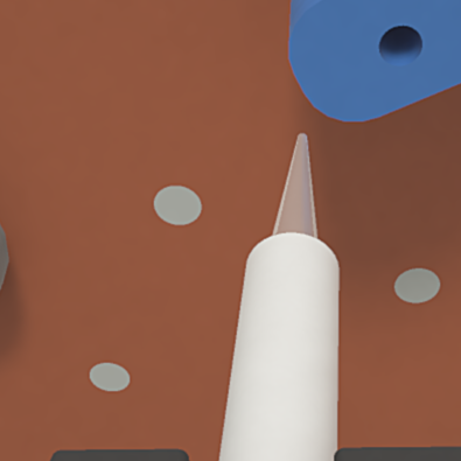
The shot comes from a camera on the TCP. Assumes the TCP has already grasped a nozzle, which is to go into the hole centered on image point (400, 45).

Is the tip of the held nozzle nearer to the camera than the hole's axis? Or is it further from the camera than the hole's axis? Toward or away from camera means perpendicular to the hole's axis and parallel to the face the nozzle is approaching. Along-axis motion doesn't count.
further
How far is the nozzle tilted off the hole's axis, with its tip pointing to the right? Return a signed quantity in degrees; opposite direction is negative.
1.4
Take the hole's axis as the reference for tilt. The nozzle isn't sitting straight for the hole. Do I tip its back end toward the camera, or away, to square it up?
Away
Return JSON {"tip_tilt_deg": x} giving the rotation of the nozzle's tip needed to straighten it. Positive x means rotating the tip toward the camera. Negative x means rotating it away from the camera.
{"tip_tilt_deg": 1.6}
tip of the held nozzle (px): [302, 137]
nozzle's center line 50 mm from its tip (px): [281, 420]
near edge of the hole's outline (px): [400, 25]
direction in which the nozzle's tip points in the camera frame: [0.07, -0.63, 0.77]
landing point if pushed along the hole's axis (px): [304, 62]
